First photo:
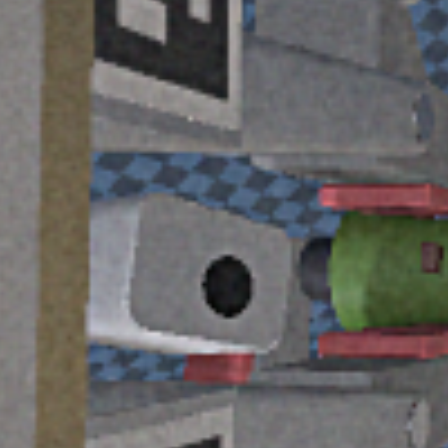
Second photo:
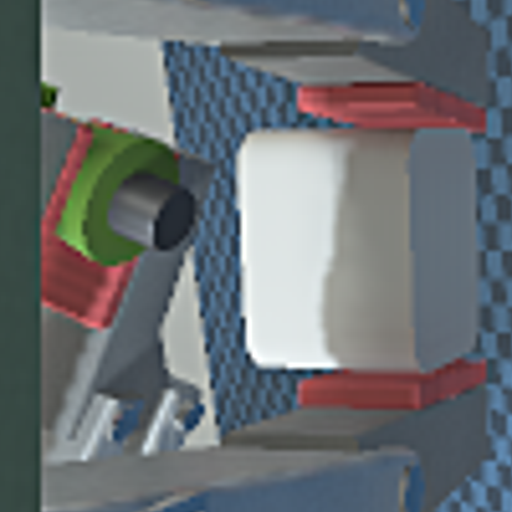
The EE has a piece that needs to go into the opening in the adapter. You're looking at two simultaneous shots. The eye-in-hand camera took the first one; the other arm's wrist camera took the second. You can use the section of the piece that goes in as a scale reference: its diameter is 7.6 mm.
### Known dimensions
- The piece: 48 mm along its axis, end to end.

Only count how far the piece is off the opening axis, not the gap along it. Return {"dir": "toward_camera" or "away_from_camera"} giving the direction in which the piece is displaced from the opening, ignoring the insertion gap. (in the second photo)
{"dir": "away_from_camera"}
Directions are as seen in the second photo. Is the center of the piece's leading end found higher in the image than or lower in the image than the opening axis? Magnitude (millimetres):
1 mm higher
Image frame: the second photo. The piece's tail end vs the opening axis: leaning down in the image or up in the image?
Up
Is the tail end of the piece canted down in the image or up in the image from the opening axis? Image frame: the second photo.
Up
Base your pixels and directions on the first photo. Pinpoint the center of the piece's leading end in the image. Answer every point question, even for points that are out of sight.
(312, 269)
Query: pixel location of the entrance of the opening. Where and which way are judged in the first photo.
(228, 286)
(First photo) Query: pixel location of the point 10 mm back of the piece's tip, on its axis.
(391, 270)
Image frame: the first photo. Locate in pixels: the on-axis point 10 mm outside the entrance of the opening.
(285, 283)
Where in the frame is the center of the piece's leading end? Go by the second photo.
(175, 221)
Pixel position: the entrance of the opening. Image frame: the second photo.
(278, 227)
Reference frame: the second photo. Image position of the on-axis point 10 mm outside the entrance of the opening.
(195, 226)
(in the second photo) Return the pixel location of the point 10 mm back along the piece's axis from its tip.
(101, 189)
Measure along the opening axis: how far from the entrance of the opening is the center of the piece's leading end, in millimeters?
14 mm
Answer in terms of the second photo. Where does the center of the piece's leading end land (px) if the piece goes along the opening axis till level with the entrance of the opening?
(286, 221)
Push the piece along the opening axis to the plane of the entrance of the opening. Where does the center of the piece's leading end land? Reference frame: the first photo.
(233, 274)
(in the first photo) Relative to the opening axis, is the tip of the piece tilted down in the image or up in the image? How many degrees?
4 degrees up
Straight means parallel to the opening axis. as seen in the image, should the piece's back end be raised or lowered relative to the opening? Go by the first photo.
it should be raised.
